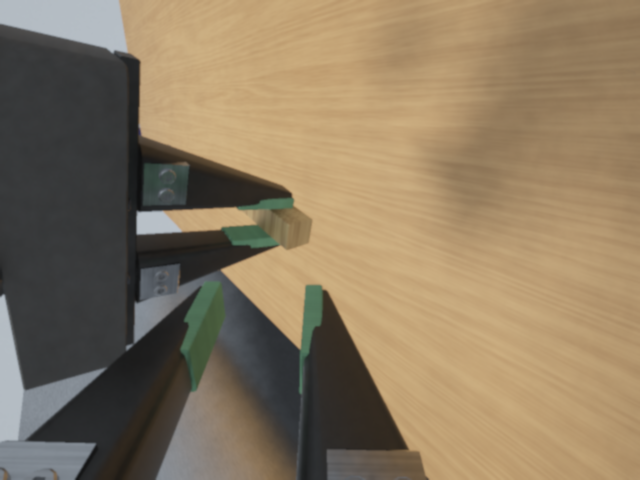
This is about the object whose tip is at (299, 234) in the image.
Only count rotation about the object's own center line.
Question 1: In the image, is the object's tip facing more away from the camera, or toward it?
toward
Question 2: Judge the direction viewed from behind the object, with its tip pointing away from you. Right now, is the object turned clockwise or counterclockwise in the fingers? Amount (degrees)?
clockwise, 8 degrees
